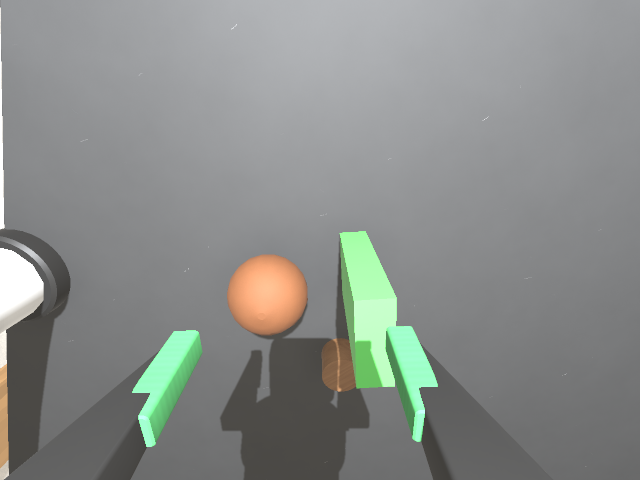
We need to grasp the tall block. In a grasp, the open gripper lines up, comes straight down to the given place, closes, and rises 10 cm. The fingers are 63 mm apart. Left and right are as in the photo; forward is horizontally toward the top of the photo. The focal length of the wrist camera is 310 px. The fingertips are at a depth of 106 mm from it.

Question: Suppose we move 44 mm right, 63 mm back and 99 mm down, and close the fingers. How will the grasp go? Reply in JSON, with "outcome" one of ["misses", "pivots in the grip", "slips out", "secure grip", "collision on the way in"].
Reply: {"outcome": "secure grip"}
